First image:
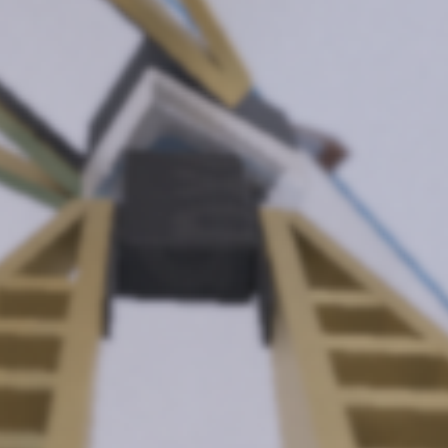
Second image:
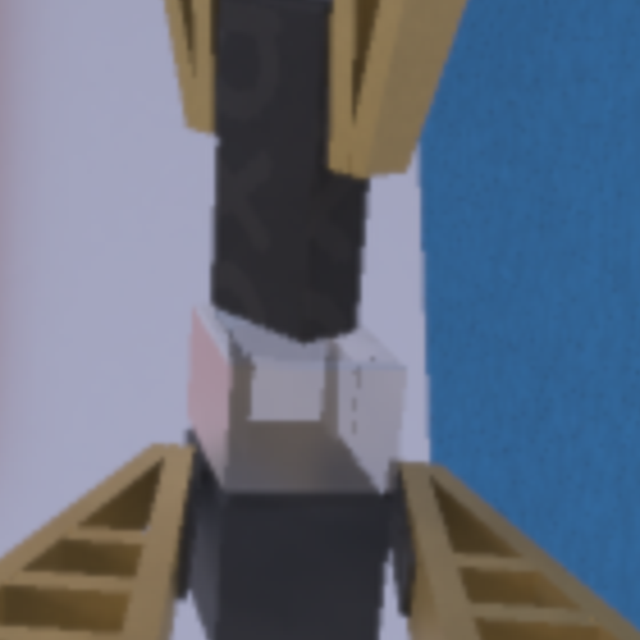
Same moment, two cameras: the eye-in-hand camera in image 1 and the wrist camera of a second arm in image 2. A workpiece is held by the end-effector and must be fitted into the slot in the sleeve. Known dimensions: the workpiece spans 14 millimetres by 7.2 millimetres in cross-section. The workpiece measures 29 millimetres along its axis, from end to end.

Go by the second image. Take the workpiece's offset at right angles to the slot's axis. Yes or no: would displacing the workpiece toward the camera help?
No
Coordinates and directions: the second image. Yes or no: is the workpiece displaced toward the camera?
Yes
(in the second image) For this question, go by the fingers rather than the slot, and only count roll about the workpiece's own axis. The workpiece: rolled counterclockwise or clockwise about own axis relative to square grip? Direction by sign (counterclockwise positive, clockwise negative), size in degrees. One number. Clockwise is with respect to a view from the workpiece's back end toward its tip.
0
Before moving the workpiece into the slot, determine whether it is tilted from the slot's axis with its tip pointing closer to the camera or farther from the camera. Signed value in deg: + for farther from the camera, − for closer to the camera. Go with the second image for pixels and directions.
3
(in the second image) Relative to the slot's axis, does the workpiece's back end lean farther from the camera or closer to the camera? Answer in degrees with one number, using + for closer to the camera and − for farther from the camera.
3
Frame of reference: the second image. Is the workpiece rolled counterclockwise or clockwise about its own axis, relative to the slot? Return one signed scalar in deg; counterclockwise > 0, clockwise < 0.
29
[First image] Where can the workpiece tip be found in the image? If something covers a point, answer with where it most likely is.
[182, 178]
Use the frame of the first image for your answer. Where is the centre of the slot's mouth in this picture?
[197, 199]
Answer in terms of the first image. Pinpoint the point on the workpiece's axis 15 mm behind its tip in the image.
[184, 223]
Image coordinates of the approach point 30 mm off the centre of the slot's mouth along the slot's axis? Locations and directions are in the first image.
[213, 313]
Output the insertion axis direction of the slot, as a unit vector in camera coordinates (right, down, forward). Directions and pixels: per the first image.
[0.02, -0.42, 0.91]
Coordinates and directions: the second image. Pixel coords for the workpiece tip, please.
[282, 320]
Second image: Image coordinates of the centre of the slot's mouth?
[293, 331]
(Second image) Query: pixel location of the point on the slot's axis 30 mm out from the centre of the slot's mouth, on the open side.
[317, 5]
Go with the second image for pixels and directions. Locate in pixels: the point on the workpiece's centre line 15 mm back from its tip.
[291, 160]
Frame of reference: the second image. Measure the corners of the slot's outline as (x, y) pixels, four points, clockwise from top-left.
[227, 309], [324, 311], [366, 356], [258, 355]
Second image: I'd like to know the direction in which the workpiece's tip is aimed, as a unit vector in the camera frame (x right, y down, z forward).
[-0.04, 0.90, 0.43]
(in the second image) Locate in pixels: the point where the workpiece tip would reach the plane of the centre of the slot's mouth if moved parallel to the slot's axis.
[280, 341]
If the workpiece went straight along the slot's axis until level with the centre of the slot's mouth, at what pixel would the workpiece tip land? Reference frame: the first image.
[182, 172]
